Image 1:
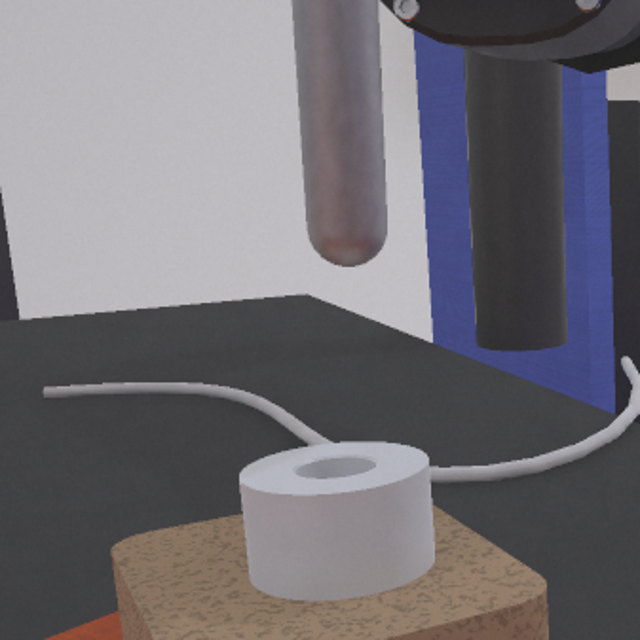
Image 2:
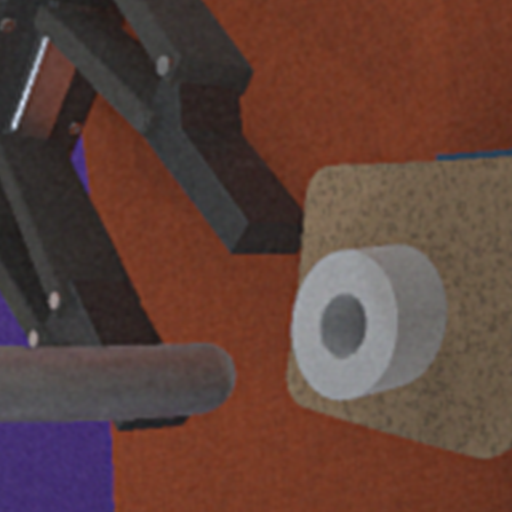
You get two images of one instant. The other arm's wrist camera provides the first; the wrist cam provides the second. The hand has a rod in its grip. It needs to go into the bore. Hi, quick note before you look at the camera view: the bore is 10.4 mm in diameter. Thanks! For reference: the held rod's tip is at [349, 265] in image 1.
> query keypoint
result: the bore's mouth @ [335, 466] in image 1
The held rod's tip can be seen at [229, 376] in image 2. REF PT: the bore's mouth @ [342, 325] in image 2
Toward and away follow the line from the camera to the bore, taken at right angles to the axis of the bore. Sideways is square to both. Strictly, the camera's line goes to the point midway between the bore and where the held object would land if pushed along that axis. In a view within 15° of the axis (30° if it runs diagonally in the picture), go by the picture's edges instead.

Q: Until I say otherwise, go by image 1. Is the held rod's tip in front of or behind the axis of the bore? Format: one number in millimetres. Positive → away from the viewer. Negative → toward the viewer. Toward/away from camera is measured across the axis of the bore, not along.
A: 3.3
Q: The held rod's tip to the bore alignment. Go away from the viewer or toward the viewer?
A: toward
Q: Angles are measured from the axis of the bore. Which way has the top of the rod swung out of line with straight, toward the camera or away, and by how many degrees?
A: Toward the camera, 7°
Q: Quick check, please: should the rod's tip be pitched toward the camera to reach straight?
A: Yes
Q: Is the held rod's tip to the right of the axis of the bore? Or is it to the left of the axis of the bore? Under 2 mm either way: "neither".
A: right
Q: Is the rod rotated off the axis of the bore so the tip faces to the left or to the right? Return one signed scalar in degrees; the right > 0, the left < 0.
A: -1
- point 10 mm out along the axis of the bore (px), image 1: [329, 391]
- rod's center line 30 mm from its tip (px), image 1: [336, 20]
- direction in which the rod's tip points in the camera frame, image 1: [-0.02, 0.94, 0.33]
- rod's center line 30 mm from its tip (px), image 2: [37, 384]
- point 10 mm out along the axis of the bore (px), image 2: [300, 332]
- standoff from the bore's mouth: 25.7 mm
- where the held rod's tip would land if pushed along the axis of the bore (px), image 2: [346, 356]
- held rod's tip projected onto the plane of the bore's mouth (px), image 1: [364, 456]
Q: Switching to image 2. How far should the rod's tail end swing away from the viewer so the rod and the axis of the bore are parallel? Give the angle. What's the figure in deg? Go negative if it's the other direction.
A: -7
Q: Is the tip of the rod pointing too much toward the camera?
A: Yes
